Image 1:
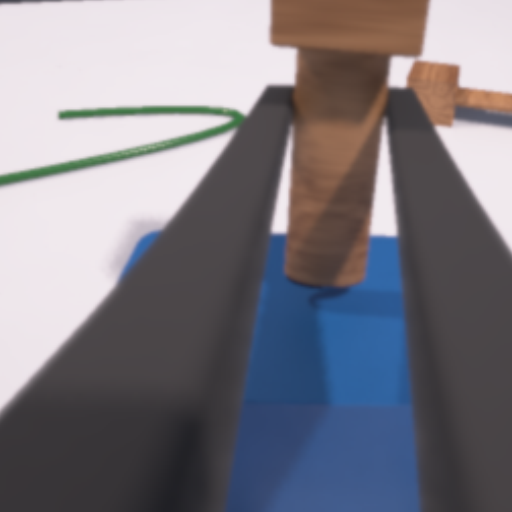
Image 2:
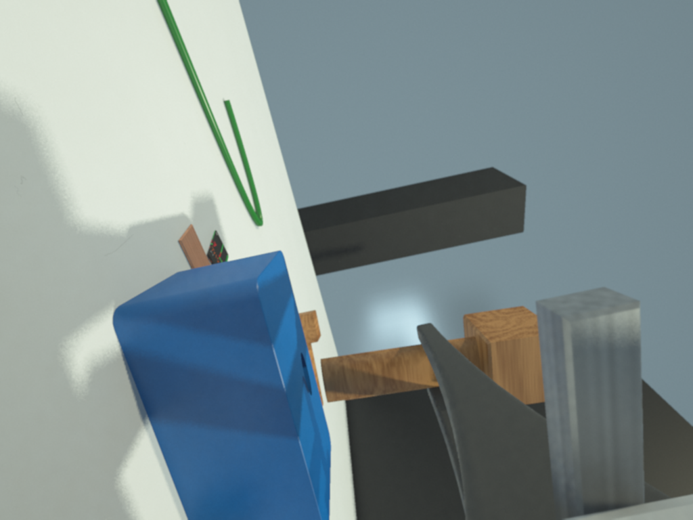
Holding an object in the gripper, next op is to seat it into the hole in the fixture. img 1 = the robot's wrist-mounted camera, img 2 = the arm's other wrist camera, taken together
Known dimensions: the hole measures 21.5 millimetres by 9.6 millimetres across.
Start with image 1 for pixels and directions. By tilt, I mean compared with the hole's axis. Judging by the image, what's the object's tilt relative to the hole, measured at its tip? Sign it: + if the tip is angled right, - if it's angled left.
-3.5°
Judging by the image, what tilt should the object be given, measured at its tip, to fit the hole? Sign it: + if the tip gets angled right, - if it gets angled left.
3.5°
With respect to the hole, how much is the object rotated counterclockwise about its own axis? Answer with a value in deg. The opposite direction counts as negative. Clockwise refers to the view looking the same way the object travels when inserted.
0.0
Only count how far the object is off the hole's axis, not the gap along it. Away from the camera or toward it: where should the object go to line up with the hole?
Away from it
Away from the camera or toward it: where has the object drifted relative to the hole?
Toward it
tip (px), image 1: (324, 273)
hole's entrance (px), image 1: (325, 276)
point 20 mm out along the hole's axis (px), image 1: (326, 216)
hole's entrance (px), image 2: (306, 374)
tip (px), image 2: (324, 380)
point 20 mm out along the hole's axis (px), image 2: (349, 365)
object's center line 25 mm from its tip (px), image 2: (381, 372)
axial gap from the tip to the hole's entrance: 9 mm
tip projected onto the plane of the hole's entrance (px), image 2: (304, 384)
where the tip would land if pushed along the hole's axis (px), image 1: (324, 299)
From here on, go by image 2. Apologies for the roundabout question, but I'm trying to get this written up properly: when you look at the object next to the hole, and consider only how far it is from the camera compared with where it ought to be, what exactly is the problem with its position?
It's too close to the camera
